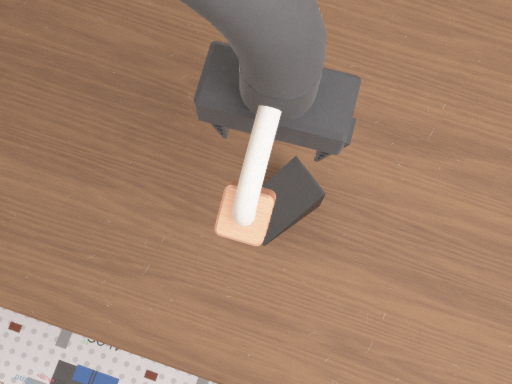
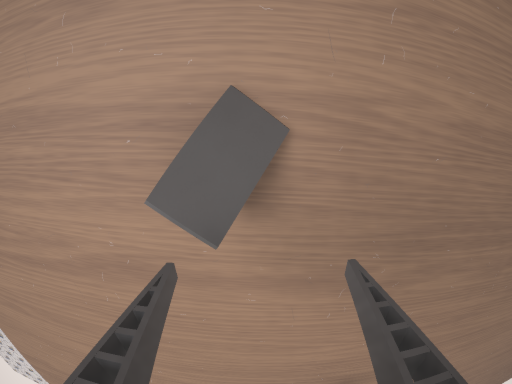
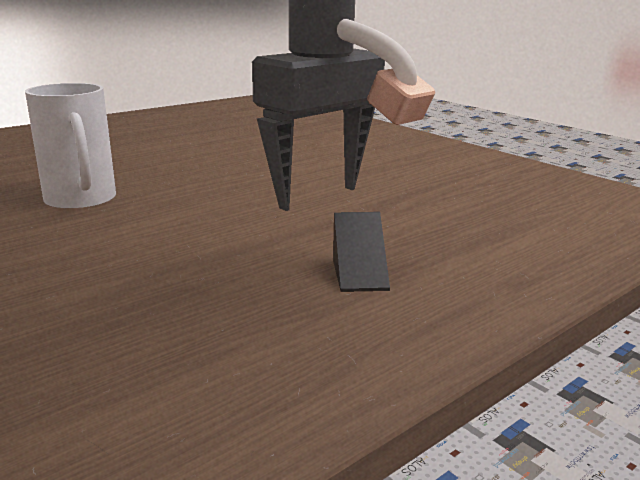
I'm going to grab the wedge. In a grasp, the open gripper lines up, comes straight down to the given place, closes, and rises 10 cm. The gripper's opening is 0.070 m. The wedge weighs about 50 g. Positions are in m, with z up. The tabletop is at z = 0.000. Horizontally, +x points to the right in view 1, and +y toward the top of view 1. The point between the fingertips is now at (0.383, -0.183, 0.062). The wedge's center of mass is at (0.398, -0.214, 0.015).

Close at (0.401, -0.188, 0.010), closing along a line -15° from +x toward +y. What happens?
It slips out as the fingers close.
